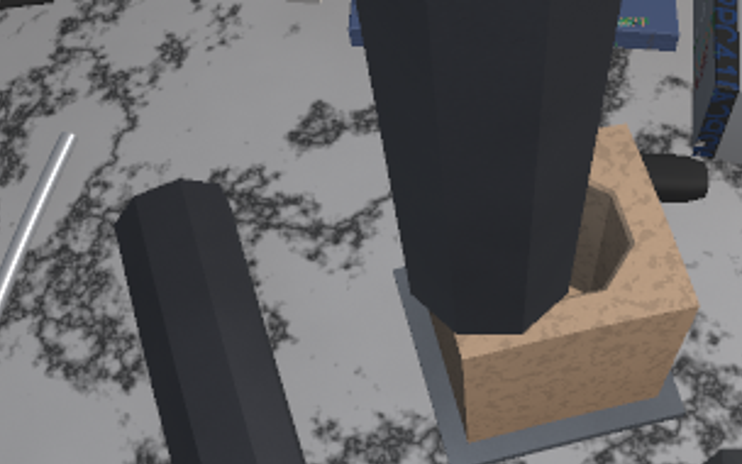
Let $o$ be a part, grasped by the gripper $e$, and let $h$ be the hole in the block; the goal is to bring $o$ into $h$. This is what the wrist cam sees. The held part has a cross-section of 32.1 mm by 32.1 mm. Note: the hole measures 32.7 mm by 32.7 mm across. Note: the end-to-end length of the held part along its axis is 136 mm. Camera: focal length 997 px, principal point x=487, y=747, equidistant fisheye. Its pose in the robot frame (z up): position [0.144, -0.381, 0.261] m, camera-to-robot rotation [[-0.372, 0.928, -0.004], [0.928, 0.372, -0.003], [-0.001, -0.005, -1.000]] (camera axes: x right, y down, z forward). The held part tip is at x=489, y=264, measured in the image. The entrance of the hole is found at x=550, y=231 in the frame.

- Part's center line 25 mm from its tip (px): x=489, y=206
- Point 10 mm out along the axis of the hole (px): x=553, y=209
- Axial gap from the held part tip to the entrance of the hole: 10.3 mm
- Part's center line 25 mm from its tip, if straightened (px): x=489, y=203
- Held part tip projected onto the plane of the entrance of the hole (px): x=489, y=286

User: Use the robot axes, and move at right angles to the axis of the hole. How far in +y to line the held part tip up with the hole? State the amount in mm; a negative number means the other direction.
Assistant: 7.3

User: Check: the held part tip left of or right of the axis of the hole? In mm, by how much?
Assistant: 12.6 mm left

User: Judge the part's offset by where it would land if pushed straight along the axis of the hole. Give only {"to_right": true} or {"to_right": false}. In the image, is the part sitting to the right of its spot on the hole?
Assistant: {"to_right": false}

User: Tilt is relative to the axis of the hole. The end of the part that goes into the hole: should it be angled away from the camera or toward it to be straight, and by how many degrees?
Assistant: Toward the camera, 1.9°

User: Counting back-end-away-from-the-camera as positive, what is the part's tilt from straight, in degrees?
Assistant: -1.9 degrees

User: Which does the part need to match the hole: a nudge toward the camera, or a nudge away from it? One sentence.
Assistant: It needs a nudge away from the camera.

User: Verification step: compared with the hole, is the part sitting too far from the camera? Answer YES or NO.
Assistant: NO

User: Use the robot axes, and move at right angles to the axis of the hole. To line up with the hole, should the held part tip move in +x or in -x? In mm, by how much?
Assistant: 18.2 mm -x

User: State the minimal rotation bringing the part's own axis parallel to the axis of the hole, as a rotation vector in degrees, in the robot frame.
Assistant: [1, -2, 0]

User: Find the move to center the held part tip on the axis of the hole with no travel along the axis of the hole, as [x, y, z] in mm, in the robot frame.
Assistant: [-18.2, 7.3, 0.0]

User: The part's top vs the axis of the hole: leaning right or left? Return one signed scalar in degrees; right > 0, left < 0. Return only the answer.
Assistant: 0.1
